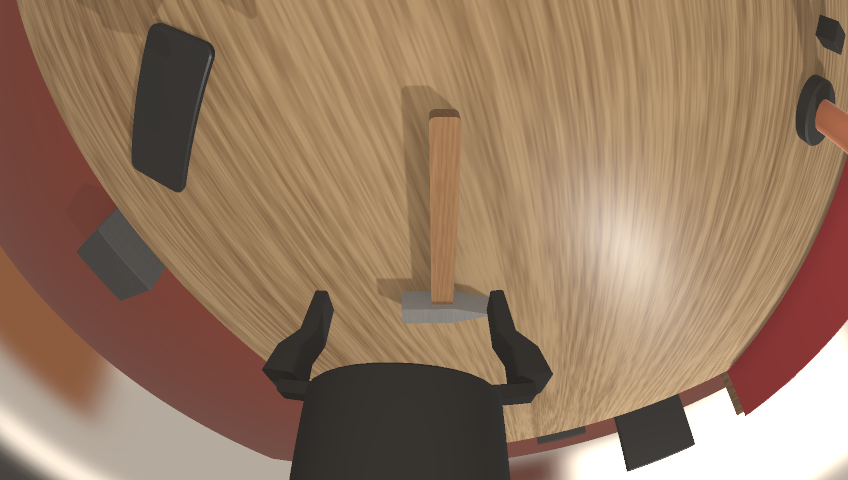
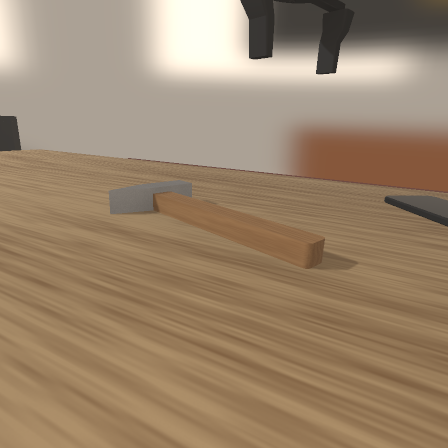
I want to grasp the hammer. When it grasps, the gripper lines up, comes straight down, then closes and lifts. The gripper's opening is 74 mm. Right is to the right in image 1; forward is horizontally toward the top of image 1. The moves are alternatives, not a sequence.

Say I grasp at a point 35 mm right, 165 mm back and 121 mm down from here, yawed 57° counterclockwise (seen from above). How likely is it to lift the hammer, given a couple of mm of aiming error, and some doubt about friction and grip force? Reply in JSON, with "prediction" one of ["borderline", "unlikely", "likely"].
{"prediction": "likely"}

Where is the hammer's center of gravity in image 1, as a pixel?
(439, 299)

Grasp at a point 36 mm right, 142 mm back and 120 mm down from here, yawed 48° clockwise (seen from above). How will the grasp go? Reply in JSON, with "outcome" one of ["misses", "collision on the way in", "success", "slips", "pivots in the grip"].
{"outcome": "collision on the way in"}

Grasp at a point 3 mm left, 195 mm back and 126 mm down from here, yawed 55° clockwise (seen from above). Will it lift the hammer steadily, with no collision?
No

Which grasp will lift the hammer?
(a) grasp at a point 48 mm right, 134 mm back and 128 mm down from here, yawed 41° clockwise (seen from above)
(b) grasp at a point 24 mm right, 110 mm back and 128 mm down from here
(b)
